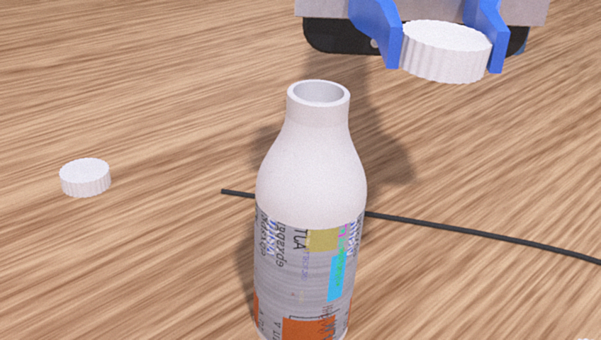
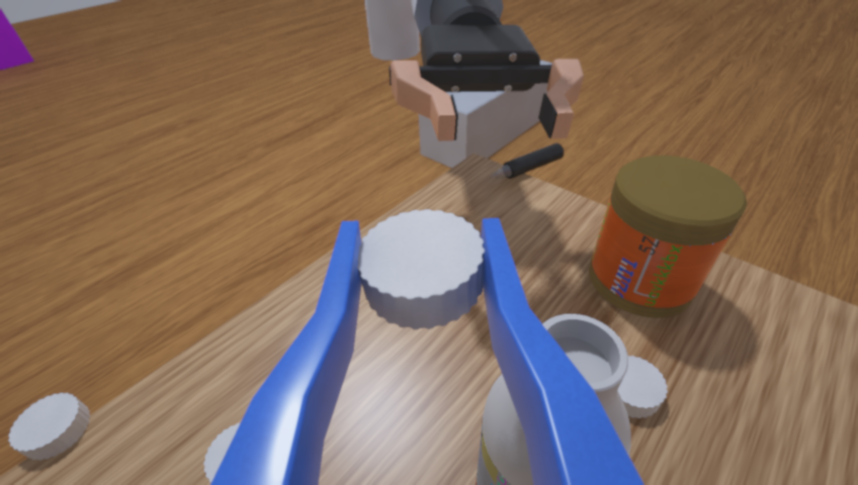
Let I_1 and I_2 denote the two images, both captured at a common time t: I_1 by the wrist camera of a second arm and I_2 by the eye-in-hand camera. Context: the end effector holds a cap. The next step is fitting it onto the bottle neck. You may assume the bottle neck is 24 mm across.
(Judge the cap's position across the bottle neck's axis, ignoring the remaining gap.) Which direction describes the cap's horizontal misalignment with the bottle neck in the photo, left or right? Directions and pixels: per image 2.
Left
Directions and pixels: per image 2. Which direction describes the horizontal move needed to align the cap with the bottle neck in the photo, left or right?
Right
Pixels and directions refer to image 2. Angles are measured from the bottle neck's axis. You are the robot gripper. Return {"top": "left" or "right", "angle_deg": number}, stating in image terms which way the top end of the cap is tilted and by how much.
{"top": "left", "angle_deg": 2.8}
